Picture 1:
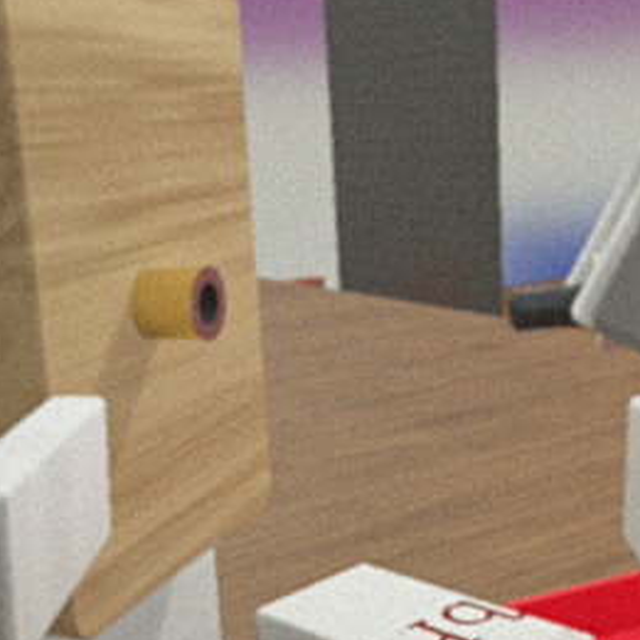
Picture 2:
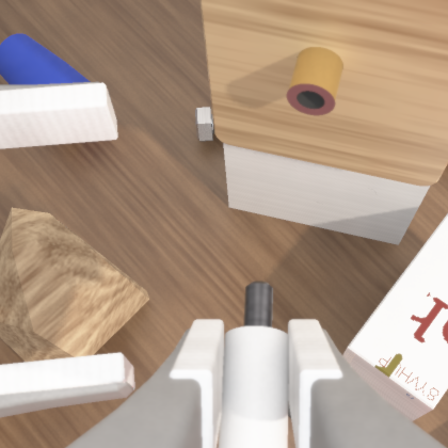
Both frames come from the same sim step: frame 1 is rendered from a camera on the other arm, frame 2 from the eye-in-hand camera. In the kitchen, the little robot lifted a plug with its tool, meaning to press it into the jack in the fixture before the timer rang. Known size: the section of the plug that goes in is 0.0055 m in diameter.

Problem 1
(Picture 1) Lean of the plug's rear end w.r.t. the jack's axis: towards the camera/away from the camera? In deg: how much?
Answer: Away, 11°
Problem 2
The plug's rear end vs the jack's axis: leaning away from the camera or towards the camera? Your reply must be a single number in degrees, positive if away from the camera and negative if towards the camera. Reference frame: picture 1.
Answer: 11
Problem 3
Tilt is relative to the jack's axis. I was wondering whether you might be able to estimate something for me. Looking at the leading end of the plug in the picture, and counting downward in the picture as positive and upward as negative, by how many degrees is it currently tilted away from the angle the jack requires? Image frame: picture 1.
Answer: +7°
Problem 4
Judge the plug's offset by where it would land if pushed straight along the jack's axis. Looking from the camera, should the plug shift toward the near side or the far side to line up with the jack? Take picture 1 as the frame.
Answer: Far side
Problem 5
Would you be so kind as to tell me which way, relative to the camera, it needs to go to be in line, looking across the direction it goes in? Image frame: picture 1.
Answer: Away from the camera
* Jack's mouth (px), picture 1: (208,303)
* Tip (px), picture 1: (508,312)
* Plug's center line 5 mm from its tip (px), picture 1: (548,308)
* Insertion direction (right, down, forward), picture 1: [-0.94, -0.04, 0.34]
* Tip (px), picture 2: (259,285)
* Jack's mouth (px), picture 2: (310,100)
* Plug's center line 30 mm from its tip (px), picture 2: (253,436)
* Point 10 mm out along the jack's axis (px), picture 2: (300,140)
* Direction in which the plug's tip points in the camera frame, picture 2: [0.04, -0.93, 0.36]
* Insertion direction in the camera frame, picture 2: [0.24, -0.93, 0.27]
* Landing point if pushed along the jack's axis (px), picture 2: (306,100)
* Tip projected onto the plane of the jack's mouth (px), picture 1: (206,307)
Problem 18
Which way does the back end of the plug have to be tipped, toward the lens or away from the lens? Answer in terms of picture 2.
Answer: Away from the lens
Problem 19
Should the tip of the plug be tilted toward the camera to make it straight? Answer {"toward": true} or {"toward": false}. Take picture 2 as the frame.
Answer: {"toward": true}
